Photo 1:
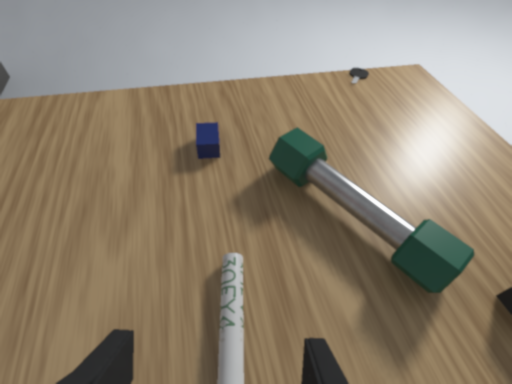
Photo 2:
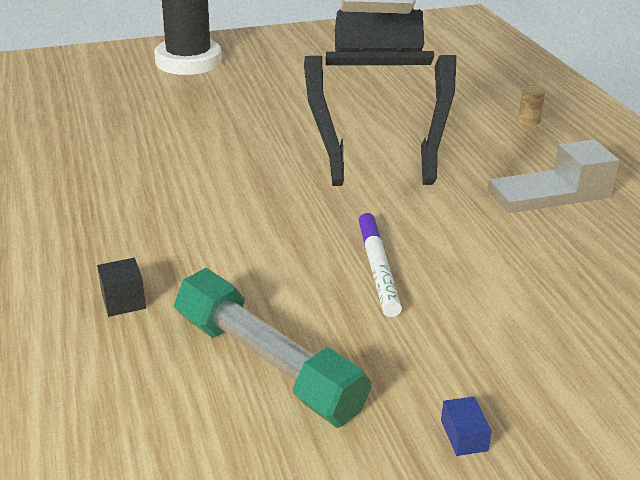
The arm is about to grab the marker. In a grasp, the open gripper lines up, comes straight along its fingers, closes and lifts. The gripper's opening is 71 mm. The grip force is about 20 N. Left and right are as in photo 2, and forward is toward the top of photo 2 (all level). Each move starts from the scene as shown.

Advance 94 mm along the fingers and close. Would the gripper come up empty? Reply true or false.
false

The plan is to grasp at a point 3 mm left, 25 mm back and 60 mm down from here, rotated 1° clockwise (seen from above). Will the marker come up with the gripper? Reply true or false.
false

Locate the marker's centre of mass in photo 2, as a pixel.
(378, 261)

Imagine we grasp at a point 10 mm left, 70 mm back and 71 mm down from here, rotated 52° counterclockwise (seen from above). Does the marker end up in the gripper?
No.

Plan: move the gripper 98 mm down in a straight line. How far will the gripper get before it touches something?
About 74 mm

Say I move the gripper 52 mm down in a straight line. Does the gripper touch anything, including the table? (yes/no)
no
